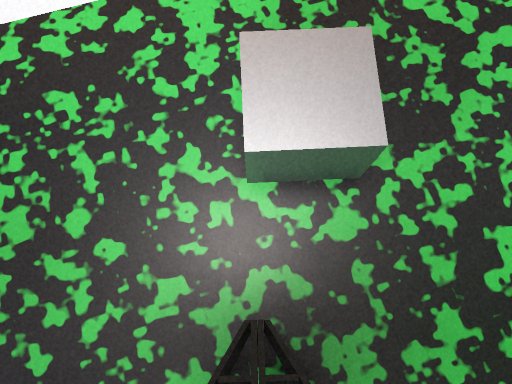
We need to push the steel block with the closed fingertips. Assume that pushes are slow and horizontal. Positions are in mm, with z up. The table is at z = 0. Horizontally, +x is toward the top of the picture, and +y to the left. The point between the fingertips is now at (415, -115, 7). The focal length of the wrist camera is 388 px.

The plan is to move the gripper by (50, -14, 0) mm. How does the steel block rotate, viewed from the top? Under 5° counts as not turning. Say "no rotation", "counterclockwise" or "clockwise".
no rotation

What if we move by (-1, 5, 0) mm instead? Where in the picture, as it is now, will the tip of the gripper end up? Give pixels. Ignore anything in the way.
(236, 331)
